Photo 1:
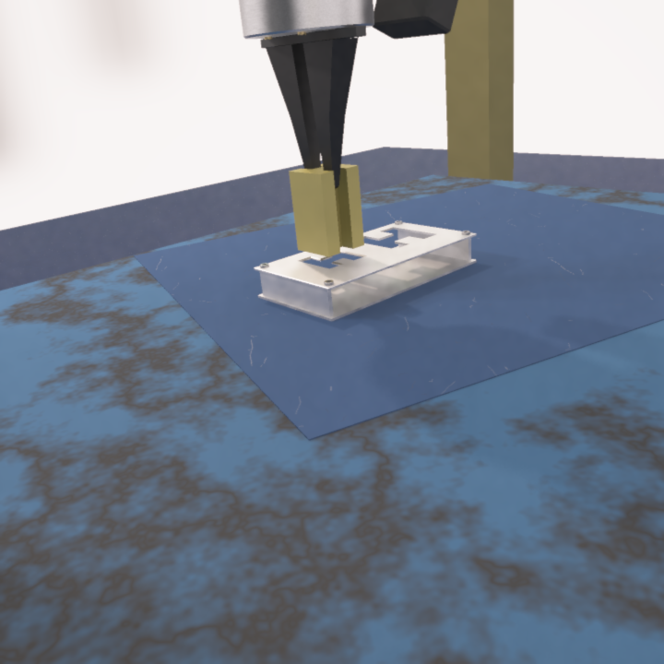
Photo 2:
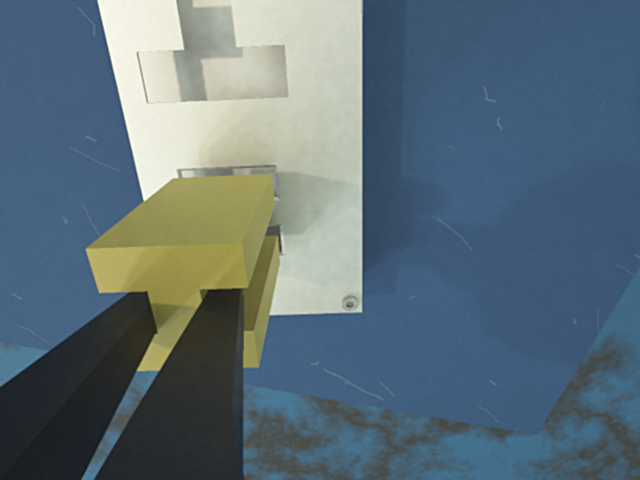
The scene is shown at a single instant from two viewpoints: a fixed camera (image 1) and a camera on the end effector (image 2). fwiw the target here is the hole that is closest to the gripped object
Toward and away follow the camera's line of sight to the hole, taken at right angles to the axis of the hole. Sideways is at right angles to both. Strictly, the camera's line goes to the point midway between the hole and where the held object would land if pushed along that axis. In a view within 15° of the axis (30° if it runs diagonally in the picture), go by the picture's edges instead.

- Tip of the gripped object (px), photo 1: (330, 247)
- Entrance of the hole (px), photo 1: (331, 258)
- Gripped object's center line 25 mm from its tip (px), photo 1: (327, 213)
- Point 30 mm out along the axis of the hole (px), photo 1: (327, 217)
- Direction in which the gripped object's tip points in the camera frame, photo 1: [0.09, 0.92, 0.37]
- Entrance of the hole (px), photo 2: (233, 214)
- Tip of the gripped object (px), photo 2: (228, 222)
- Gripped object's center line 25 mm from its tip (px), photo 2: (211, 253)
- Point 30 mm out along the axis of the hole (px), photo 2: (213, 248)
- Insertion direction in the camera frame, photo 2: [0.01, -0.41, 0.91]
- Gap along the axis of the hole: 8.0 mm
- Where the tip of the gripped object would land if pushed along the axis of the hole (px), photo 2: (233, 214)
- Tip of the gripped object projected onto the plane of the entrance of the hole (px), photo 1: (332, 258)
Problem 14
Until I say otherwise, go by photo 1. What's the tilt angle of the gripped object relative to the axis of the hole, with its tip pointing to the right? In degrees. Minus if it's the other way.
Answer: 0
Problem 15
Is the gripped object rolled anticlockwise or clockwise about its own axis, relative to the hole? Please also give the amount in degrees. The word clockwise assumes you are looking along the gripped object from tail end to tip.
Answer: 0°
